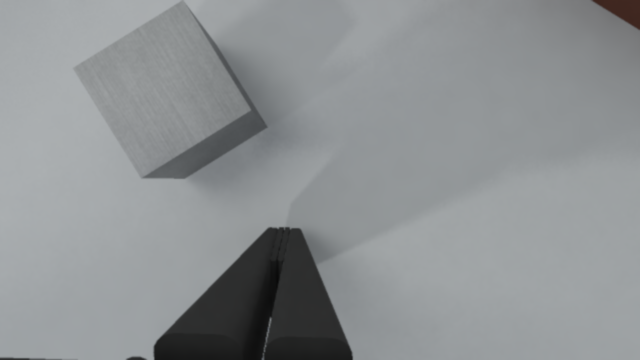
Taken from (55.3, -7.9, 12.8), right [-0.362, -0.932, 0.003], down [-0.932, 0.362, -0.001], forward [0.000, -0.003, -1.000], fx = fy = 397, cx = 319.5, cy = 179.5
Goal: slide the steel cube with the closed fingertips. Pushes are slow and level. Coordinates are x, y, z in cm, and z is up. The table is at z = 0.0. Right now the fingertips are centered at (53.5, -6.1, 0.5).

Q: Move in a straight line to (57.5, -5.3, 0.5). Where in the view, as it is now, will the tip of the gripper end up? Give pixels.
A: (216, 141)

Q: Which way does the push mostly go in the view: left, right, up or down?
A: up

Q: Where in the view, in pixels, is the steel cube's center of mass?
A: (183, 101)

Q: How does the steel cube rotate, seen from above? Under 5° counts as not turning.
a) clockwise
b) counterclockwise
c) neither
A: c
